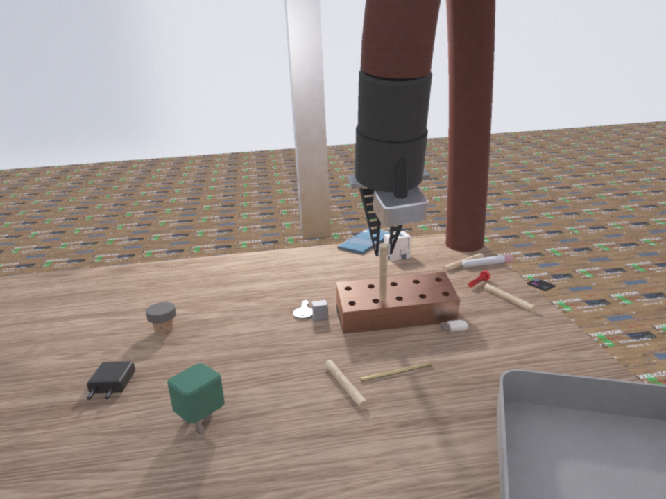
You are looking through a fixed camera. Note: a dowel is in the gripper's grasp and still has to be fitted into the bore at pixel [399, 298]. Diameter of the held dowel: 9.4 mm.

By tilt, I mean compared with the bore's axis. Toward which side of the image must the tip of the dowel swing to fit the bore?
Left

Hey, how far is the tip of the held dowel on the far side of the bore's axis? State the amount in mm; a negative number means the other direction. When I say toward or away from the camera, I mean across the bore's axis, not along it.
-7

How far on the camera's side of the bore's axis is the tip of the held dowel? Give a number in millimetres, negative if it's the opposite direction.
7
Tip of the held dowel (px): [383, 298]
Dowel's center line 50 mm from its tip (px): [383, 266]
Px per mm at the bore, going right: 0.8
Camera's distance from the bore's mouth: 66.9 cm
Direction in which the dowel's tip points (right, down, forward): [0.05, 0.82, 0.57]
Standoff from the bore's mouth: 4 mm
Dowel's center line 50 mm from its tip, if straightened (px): [384, 266]
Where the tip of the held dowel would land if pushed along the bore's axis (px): [383, 301]
